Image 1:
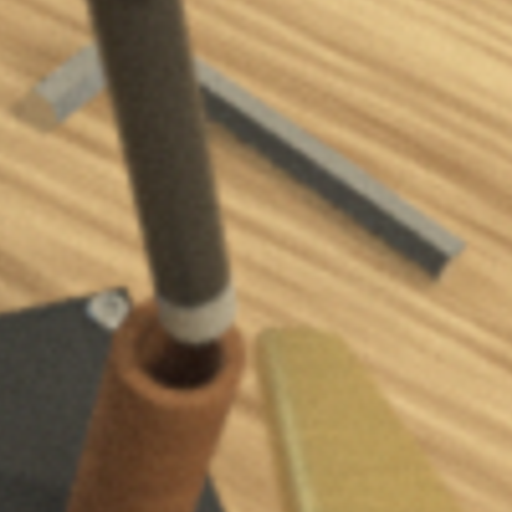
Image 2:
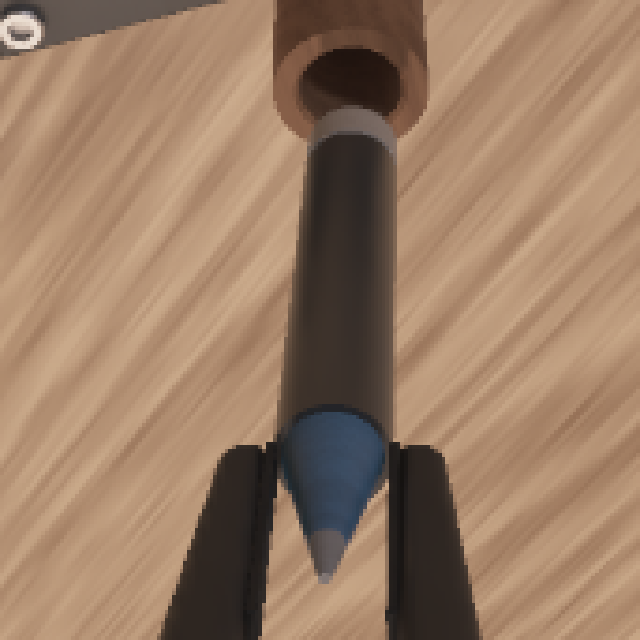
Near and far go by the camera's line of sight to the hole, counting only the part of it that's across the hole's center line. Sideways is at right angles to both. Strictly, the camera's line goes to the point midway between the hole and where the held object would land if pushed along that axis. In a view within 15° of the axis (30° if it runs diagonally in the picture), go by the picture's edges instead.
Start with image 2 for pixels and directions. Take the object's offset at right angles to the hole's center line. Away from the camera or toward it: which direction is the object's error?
Away from the camera.
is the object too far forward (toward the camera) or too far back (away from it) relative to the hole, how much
too far back, 0.9 mm
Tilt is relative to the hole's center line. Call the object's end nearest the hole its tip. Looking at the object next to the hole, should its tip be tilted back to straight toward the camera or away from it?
Its tip should be tilted back toward the camera.
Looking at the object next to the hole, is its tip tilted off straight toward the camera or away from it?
Its tip is tilted off away from the camera.
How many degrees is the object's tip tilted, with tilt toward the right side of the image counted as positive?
2.0°
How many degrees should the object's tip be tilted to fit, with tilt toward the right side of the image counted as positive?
-2.0°
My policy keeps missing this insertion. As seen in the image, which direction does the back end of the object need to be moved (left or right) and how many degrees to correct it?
Right, 2.0 degrees
